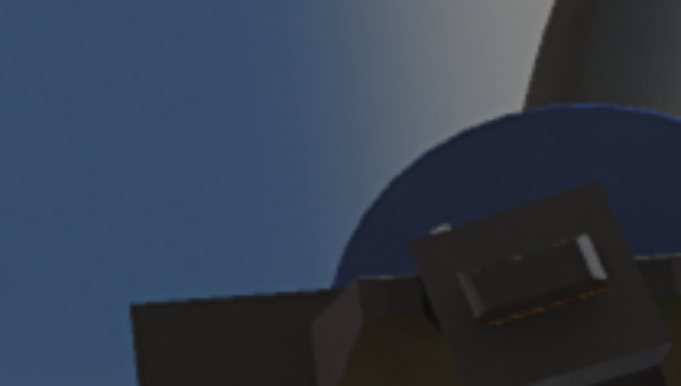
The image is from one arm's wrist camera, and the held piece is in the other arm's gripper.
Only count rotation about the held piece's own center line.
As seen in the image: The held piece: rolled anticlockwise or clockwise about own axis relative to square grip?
Anticlockwise
